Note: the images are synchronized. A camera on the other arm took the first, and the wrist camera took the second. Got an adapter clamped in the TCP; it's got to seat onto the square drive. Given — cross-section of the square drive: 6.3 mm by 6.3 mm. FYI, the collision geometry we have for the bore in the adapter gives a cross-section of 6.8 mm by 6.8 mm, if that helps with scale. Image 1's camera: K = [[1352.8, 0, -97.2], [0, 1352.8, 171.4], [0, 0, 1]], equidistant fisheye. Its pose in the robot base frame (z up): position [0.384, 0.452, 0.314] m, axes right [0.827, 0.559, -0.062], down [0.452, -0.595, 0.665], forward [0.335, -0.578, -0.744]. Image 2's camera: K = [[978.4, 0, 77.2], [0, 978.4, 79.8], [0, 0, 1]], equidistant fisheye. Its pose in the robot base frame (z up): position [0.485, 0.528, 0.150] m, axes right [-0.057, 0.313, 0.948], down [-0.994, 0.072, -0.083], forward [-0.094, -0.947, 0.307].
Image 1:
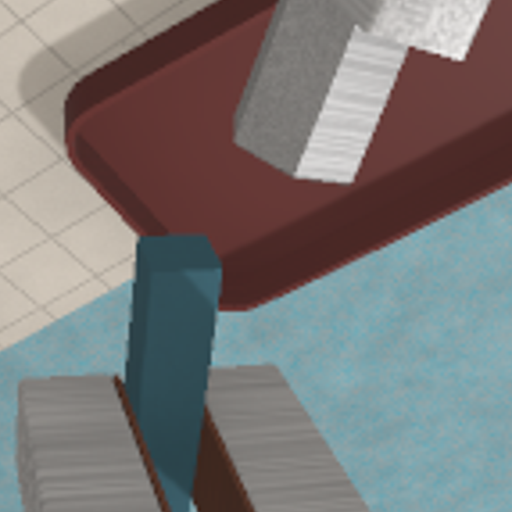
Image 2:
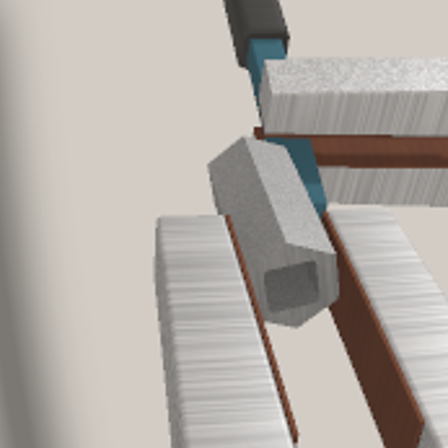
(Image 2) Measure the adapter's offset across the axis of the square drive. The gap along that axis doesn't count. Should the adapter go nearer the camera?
No
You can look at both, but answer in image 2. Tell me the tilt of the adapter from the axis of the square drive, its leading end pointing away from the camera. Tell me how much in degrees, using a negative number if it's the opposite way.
14
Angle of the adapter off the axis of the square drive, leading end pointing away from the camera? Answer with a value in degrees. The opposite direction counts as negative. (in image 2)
14
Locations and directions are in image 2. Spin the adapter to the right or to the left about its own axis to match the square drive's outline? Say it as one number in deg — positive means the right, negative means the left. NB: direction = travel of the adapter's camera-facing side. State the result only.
12
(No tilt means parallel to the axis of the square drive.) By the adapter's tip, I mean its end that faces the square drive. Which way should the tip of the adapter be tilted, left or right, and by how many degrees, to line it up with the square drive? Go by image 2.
Right, 6 degrees
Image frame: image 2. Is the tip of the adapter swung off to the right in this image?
No.
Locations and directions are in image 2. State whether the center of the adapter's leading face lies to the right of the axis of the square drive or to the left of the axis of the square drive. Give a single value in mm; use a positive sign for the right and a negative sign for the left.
-7
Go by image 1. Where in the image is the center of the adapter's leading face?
[290, 152]
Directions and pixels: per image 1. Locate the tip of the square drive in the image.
[179, 252]
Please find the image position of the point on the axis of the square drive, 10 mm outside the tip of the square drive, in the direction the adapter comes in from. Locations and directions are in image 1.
[189, 147]
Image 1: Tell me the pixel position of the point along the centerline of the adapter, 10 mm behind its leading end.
[328, 57]
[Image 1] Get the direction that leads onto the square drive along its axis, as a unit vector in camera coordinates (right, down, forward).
[0.00, 0.90, 0.43]
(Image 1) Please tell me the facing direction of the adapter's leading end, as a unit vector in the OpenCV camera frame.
[-0.26, 0.87, 0.42]
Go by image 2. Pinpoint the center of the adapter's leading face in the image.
[249, 174]
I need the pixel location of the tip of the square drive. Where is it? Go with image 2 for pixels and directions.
[306, 216]
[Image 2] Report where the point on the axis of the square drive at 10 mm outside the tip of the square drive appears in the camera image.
[317, 263]
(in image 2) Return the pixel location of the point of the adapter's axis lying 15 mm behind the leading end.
[270, 228]
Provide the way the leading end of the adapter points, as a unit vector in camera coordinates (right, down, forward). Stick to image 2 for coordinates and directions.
[-0.04, -0.41, 0.91]
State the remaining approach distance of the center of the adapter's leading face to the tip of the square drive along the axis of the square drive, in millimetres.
4 mm
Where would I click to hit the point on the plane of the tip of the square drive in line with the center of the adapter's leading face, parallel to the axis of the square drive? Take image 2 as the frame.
[245, 157]
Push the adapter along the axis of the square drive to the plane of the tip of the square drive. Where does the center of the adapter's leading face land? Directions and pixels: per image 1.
[286, 187]
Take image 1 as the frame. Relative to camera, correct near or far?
Near
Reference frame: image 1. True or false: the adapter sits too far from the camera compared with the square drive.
True
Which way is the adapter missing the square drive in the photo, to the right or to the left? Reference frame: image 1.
It's missing it to the right.
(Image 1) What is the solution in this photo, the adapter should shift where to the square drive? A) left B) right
A
